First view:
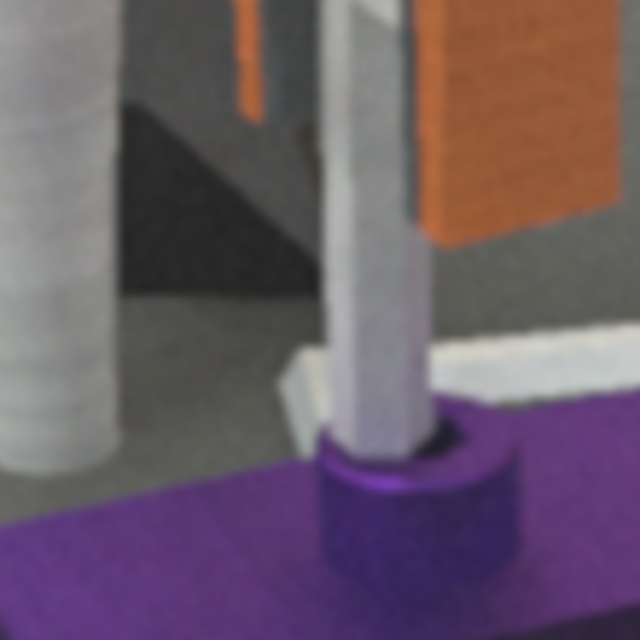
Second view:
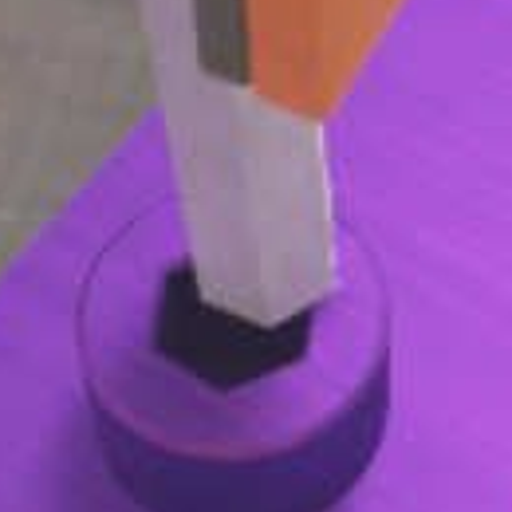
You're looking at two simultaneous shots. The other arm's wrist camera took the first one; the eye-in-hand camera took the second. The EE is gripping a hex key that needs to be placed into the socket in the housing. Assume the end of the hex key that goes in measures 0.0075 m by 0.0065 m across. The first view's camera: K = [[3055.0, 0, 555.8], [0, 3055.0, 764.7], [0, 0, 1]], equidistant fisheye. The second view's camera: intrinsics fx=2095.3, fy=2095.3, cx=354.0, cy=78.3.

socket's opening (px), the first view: [417, 434]
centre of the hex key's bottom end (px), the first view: [381, 437]
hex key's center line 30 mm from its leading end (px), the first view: [377, 68]
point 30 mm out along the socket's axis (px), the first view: [405, 56]
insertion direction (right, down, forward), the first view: [0.01, 0.83, 0.56]
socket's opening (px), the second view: [232, 311]
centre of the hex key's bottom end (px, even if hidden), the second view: [268, 267]
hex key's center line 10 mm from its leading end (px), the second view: [249, 144]
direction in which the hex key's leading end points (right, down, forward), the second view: [0.05, 0.62, 0.78]
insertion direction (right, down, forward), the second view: [0.00, 0.59, 0.80]
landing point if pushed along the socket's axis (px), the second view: [268, 270]
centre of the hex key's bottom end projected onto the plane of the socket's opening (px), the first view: [381, 441]
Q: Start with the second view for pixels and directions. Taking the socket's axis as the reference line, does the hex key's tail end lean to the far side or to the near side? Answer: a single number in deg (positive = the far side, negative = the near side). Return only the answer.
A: 3
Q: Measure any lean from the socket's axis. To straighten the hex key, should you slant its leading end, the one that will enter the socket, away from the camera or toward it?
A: away
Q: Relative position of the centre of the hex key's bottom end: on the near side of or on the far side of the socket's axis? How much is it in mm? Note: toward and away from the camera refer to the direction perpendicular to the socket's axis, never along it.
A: far side, 2.1 mm
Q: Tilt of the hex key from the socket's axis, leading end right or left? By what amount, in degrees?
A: right, 3°
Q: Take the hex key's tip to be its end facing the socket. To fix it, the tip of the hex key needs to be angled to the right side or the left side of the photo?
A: It needs to be angled to the left side.
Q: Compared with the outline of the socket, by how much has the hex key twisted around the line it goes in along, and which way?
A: Anticlockwise, 8°.
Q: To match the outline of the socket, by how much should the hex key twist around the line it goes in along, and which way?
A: Clockwise, 8°.
